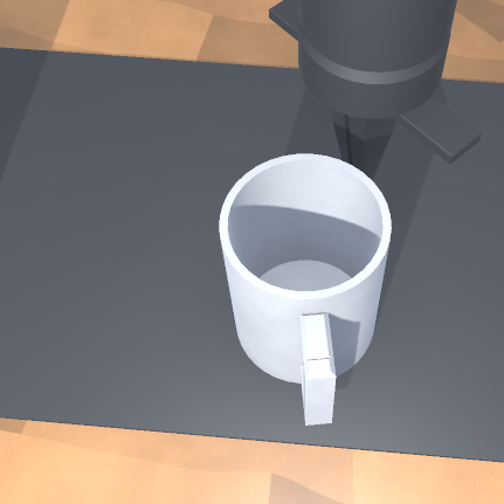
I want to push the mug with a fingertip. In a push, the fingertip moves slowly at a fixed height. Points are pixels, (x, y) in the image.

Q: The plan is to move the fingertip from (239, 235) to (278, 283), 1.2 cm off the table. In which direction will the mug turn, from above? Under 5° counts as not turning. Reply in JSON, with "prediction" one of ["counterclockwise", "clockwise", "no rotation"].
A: {"prediction": "no rotation"}
